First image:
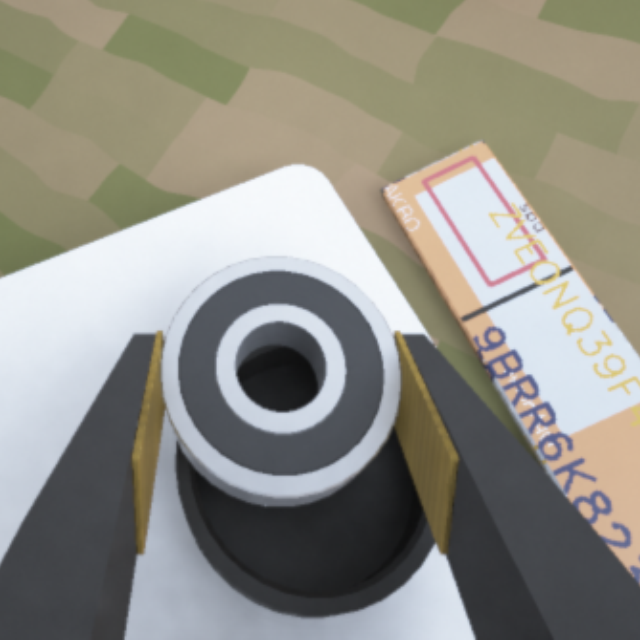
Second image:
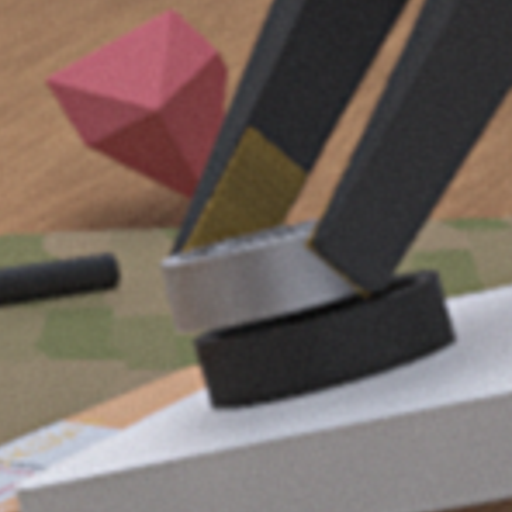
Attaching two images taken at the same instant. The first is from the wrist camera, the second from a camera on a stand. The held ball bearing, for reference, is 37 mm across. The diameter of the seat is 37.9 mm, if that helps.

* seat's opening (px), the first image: [311, 455]
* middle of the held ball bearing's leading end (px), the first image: [276, 385]
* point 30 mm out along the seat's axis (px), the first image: [334, 405]
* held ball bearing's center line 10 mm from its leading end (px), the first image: [280, 368]
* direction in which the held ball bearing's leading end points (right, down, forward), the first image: [0.00, 0.52, 0.86]
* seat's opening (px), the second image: [315, 306]
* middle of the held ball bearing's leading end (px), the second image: [282, 304]
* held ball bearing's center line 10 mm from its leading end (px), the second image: [268, 247]
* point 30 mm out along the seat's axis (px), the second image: [268, 138]
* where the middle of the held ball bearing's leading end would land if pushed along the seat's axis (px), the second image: [287, 320]
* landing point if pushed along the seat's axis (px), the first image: [275, 390]

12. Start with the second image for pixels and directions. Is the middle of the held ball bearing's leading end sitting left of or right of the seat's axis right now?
left

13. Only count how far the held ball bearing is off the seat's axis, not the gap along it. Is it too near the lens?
Yes

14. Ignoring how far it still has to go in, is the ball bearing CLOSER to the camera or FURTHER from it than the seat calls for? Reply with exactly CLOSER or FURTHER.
CLOSER

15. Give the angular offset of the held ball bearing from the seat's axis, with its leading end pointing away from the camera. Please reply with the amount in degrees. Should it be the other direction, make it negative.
-1

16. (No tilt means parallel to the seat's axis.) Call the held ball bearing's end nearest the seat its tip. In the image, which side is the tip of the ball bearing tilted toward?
Left
